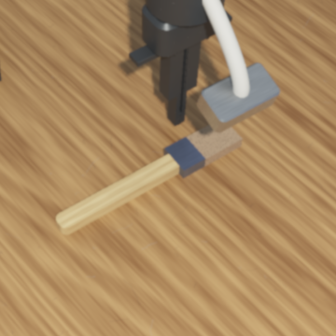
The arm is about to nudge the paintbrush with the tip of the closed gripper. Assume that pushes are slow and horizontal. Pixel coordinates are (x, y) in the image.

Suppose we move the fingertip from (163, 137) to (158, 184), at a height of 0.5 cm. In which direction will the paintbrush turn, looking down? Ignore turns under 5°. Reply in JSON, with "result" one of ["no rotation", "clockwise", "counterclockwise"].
{"result": "no rotation"}
